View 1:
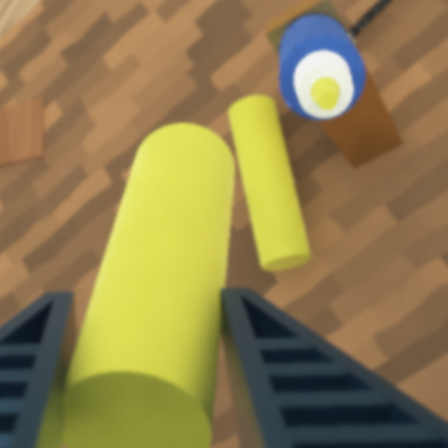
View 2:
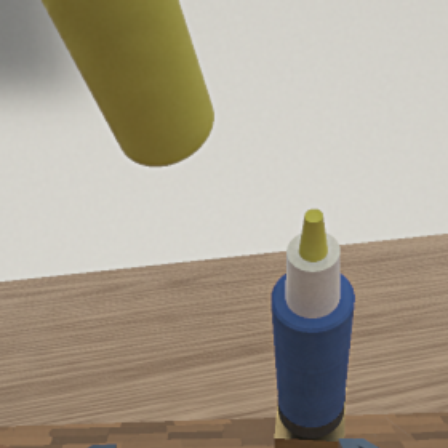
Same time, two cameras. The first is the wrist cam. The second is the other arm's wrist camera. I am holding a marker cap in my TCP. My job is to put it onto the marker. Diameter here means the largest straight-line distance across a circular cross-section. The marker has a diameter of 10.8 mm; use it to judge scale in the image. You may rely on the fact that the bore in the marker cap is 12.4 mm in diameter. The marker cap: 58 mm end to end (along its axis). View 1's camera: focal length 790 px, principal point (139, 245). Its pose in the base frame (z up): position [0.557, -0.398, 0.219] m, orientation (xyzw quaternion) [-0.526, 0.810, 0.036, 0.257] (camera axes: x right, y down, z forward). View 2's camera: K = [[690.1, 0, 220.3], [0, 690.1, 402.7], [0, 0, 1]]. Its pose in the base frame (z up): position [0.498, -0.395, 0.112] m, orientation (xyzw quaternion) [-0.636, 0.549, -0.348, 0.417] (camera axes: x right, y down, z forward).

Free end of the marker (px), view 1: (327, 101)
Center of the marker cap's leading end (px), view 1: (184, 168)
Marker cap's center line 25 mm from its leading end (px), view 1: (167, 253)
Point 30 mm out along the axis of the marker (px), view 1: (339, 144)
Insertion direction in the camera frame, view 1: [0.17, -0.36, 0.92]
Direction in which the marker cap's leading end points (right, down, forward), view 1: [0.14, -0.55, 0.83]
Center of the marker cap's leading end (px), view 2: (165, 125)
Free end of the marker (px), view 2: (313, 215)
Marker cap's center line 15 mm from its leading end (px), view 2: (134, 52)
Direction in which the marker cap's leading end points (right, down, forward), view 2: [0.21, 0.31, 0.93]
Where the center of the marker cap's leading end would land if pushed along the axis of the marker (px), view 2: (180, 194)
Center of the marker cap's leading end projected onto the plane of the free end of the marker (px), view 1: (194, 145)
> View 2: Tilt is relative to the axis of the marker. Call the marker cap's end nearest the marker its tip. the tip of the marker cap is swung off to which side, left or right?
right
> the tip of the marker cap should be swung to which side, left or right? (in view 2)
left
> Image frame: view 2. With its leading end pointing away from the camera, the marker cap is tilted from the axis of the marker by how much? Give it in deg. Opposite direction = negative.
10
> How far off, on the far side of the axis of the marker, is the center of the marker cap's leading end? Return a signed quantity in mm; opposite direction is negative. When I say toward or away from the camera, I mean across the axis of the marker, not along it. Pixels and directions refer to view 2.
9
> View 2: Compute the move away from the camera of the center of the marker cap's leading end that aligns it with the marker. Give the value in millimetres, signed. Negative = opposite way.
-9
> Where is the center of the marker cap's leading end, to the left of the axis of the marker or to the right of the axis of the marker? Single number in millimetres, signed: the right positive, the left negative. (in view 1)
-23
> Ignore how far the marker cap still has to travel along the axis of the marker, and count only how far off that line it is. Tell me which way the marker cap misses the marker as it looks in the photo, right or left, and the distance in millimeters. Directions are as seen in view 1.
Left, 23 millimeters
